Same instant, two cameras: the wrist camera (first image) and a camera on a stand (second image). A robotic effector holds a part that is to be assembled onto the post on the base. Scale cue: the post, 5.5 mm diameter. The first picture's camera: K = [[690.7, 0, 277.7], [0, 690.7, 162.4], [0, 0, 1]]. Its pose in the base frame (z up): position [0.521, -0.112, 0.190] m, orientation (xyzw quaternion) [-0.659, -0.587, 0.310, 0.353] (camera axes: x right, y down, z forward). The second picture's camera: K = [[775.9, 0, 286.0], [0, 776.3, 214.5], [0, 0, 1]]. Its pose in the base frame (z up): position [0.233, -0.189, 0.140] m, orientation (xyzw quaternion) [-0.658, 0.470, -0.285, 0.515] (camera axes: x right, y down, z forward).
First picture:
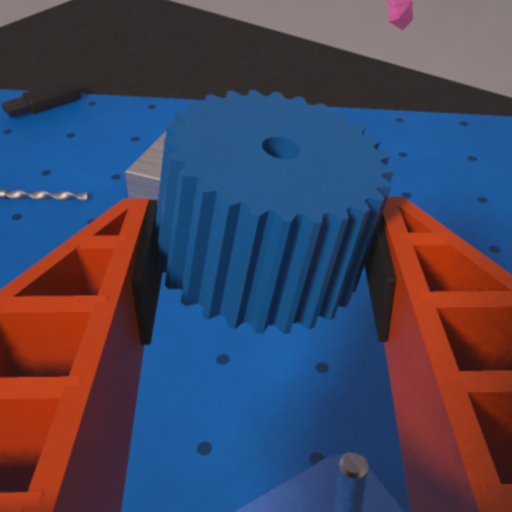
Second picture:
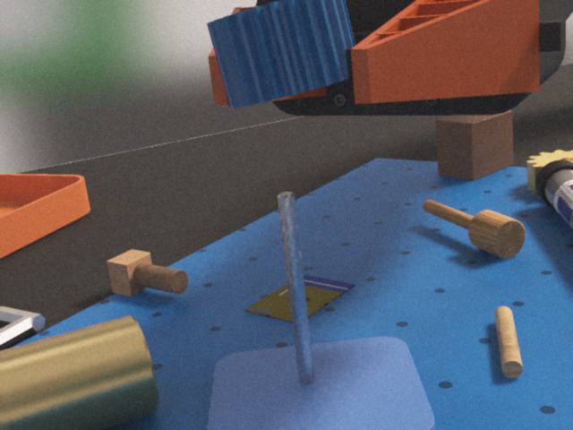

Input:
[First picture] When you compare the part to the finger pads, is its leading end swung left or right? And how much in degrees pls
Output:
10° left
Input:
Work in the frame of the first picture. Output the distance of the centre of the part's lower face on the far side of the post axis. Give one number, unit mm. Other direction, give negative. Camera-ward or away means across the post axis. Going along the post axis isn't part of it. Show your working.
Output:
The first picture: leading end at (257, 253), post at (353, 462)
The second picture: leading end at (295, 90), post at (285, 193)
Let g be the gap along the axis, d the offset away from the first picture's camera, and s the offset to the right in the first picture
s ≈ -19.3 mm
In the first picture it looks 31.4 mm out along the axis: 0.55 g + 0.83 d + 0.1 s = 31.4
In the second picture it looks 27.8 mm out along the axis: 0.96 g - 0.23 d + 0.17 s = 27.8
Solving: g = 36.2 mm, d = 16.1 mm
So: 16.1
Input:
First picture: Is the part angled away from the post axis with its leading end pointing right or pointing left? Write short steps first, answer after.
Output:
Leading end at (257, 253)
20 mm back along its center line: (277, 163)
If it were straight, that would be at (256, 161)
The difference has a component of 21.5 px right
At about 6.1 px/mm, that's 21.5 / 6.1 = 3.5 mm
Its upper end leans asin(3.5 / 20) = 10° that way, so its leading end points left
So: left
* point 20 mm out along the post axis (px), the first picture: (361, 394)
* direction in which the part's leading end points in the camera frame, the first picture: [-0.18, 0.81, 0.55]
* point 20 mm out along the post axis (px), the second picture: (278, 132)
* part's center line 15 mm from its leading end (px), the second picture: (281, 35)
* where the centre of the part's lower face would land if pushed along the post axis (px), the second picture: (309, 215)
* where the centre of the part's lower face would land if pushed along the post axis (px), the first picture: (259, 384)
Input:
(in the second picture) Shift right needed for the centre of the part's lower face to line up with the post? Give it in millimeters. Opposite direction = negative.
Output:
-6.3
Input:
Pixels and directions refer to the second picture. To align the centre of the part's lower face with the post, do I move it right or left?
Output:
left
